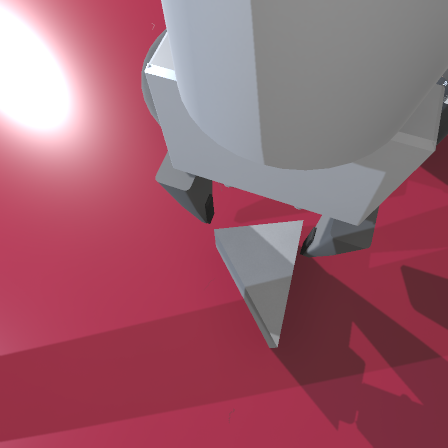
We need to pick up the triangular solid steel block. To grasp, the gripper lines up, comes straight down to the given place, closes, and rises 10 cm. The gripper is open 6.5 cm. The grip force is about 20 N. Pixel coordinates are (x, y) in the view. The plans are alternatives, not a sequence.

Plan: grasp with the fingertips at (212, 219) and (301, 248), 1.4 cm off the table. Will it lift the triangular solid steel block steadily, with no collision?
No

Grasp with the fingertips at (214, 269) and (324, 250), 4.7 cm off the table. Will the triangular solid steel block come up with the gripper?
No.

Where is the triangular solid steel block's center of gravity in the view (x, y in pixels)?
(261, 269)

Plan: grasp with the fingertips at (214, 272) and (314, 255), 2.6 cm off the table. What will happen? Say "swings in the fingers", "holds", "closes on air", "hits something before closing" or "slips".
holds

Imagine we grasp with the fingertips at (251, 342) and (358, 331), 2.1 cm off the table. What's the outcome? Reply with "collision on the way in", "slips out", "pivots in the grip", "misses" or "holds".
slips out

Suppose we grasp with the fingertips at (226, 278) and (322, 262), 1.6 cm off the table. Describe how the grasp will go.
It's held firmly, and lifts cleanly.
